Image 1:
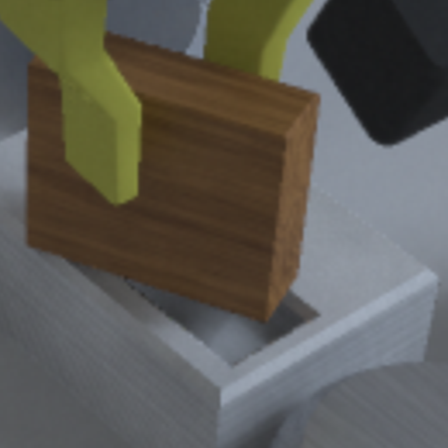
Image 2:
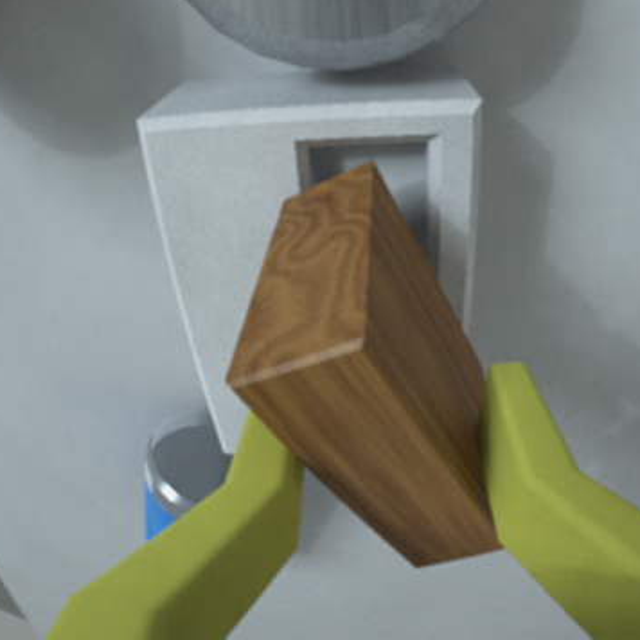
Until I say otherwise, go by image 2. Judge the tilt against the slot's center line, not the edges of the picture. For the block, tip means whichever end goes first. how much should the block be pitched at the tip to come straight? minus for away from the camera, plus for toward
-3°
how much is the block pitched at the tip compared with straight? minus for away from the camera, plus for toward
+3°
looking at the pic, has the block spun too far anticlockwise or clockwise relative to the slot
anticlockwise
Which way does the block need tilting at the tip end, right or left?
Left
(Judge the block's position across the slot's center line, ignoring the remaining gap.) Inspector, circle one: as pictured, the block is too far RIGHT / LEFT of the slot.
Right
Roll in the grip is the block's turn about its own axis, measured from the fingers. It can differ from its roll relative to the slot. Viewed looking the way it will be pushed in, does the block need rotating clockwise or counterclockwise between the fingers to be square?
clockwise
